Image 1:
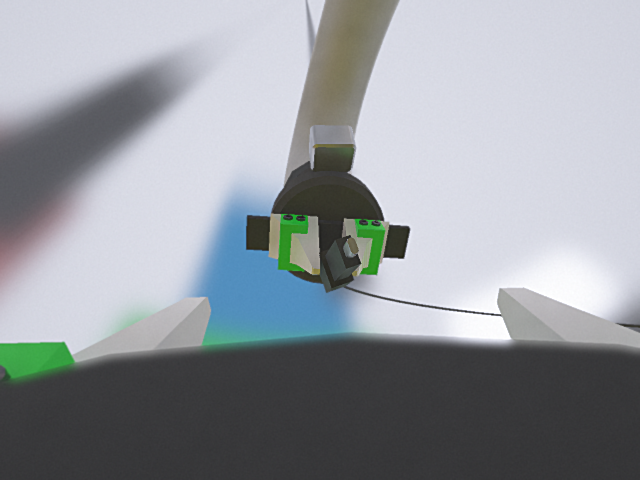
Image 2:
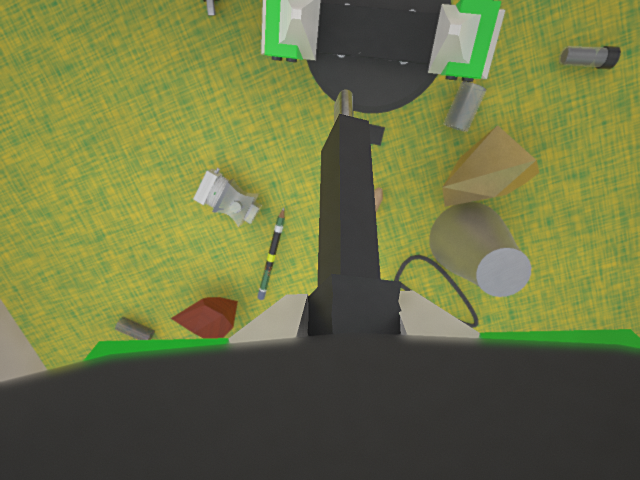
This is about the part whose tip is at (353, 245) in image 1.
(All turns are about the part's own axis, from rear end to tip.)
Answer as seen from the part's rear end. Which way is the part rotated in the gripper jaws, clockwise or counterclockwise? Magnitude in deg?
22 deg clockwise

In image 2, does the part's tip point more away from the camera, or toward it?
away

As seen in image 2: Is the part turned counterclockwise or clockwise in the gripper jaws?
clockwise
